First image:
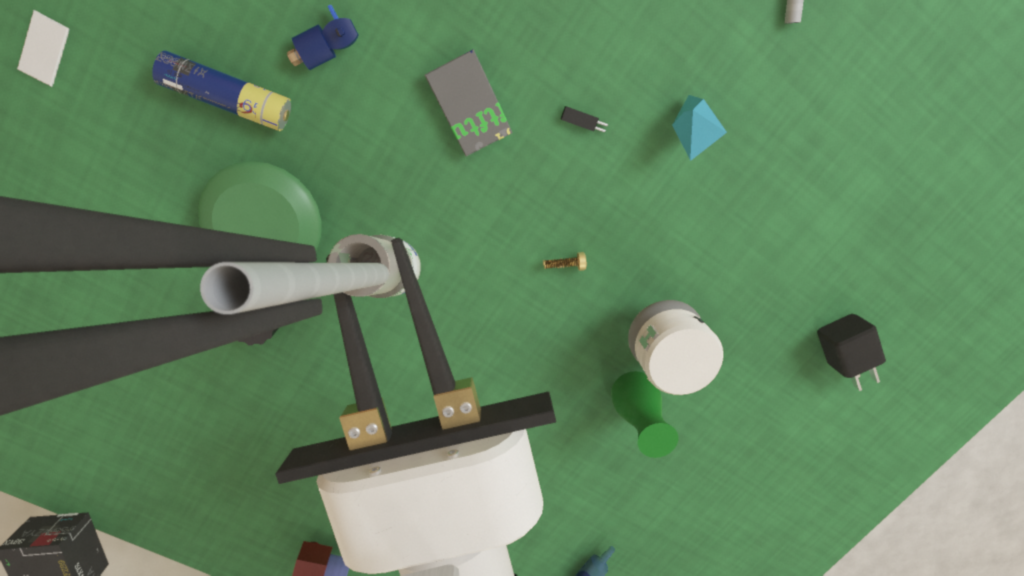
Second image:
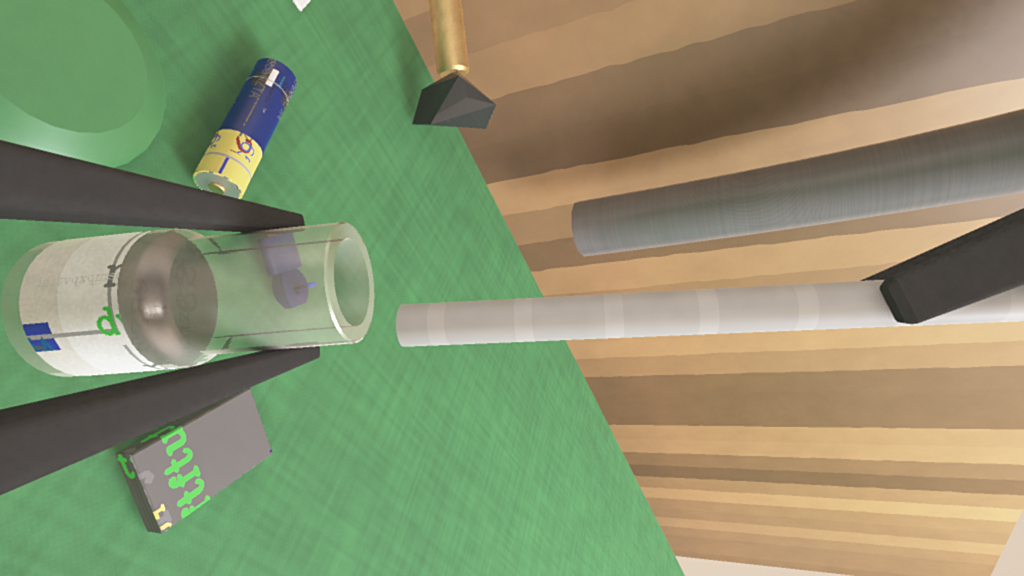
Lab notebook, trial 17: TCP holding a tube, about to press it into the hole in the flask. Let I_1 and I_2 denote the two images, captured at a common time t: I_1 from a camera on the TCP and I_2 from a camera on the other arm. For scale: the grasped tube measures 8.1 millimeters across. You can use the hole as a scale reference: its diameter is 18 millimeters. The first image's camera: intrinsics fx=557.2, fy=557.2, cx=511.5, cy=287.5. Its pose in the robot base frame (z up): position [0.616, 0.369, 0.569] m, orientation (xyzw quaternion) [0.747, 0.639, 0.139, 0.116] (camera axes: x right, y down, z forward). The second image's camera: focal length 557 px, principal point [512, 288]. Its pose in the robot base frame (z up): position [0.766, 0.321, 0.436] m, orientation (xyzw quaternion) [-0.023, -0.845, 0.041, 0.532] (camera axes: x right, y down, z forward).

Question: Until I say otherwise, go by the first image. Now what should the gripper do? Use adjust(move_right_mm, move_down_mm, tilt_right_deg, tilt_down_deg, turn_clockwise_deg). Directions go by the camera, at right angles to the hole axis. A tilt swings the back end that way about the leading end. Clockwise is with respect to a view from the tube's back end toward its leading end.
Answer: adjust(-10.2, -3.3, -2, -1, 0)
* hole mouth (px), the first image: [358, 265]
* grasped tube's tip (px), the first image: [378, 274]
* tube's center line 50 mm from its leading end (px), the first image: [344, 277]
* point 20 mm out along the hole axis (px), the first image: [343, 264]
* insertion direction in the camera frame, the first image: [-0.01, -0.03, 1.00]
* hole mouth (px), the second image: [352, 282]
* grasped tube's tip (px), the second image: [403, 325]
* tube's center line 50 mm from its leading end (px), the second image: [671, 313]
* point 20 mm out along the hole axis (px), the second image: [449, 273]
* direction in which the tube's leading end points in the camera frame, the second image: [-0.99, 0.05, 0.13]
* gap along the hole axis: 11.4 mm
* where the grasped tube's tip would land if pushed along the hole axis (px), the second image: [346, 330]
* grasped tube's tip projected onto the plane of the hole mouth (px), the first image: [384, 273]
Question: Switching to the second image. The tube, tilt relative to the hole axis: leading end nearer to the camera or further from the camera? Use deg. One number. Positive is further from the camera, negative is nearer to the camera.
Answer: 1
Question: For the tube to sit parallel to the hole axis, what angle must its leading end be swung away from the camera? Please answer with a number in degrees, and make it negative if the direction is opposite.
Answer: -1
